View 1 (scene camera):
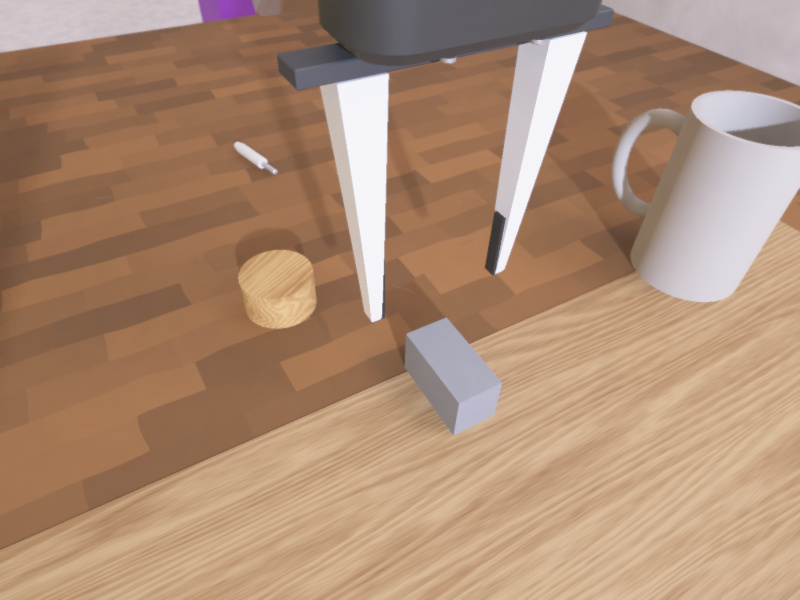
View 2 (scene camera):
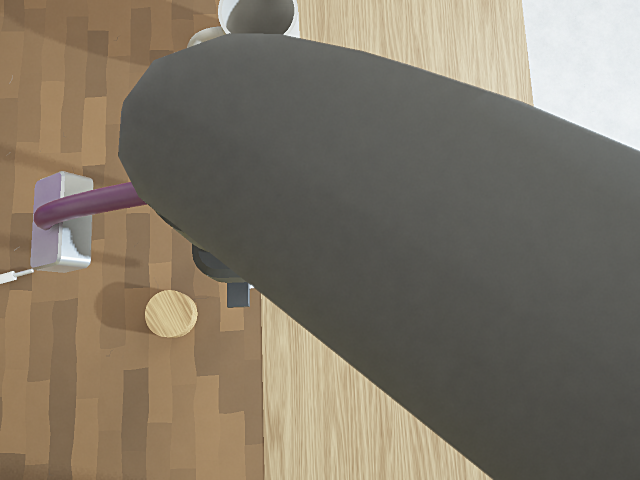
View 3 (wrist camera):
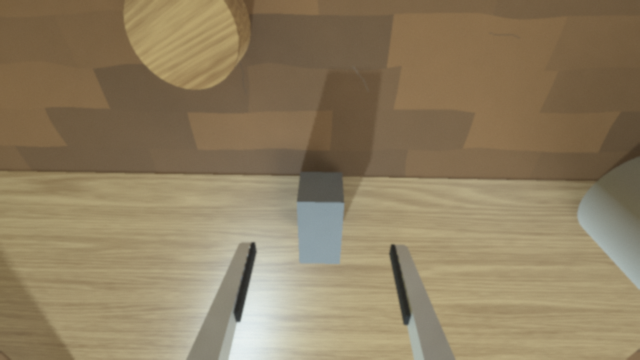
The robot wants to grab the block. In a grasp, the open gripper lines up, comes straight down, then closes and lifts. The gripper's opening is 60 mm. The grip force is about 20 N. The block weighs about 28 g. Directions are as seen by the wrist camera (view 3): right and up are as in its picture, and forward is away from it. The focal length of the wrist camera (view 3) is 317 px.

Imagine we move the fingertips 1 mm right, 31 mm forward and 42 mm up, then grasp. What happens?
The fingers miss it, and close on air.

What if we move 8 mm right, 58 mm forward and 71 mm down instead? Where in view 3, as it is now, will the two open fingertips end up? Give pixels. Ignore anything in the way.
(287, 340) and (382, 342)

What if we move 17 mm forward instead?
(263, 239) and (382, 241)

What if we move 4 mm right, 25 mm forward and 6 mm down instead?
(272, 248) and (386, 250)
